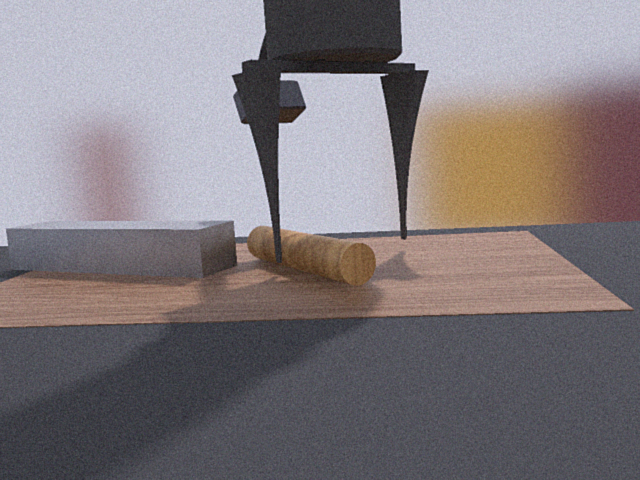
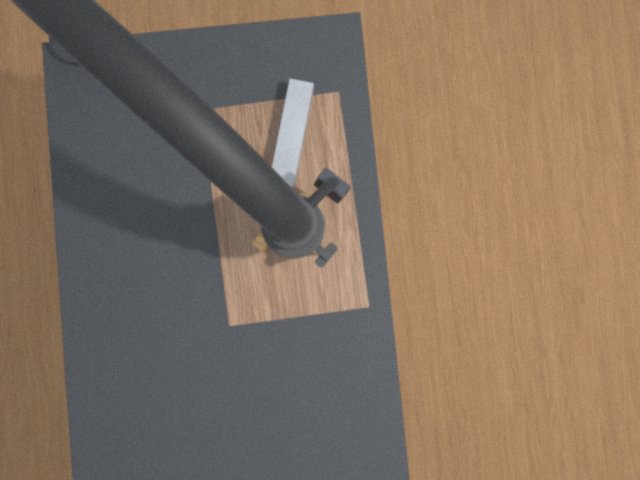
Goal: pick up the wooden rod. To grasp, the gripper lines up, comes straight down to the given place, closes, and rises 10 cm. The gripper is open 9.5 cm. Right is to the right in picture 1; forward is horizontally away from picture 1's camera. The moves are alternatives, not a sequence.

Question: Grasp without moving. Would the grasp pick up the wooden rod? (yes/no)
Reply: yes

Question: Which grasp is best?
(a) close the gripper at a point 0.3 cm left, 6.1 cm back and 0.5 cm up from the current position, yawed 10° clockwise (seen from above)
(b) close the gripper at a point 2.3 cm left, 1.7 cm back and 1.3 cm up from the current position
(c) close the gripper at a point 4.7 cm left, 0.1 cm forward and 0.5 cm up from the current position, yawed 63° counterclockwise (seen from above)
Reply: (a)

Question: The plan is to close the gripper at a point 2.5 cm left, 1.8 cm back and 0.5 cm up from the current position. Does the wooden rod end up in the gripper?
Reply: Yes.
